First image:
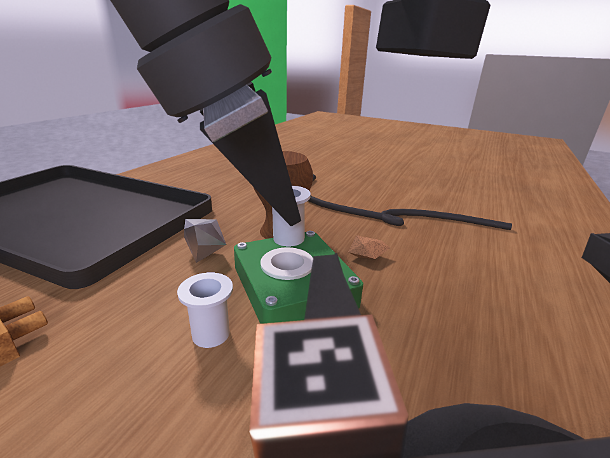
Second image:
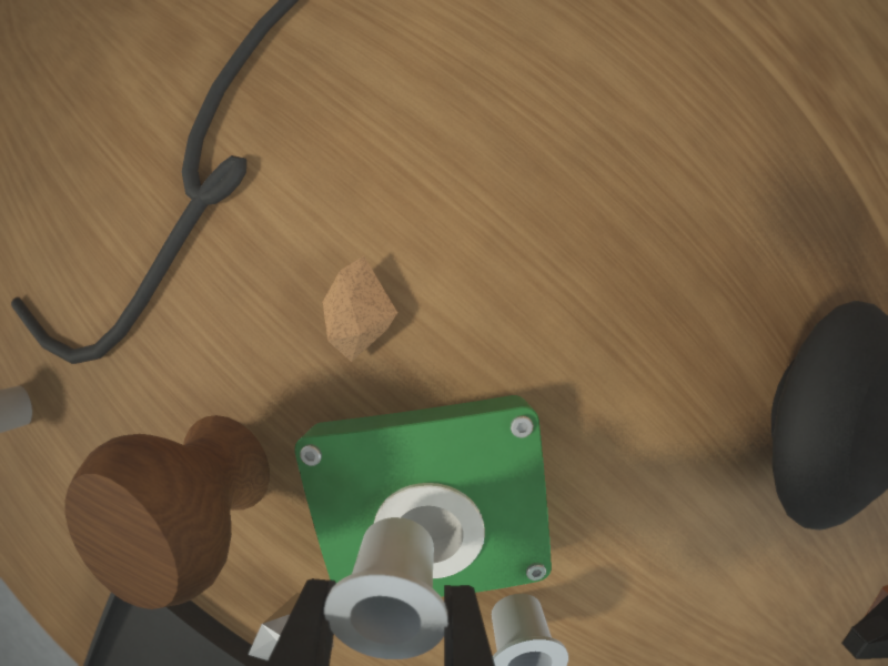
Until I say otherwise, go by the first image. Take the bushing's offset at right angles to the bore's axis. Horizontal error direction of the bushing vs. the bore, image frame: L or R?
R
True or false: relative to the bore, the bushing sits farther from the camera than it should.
True
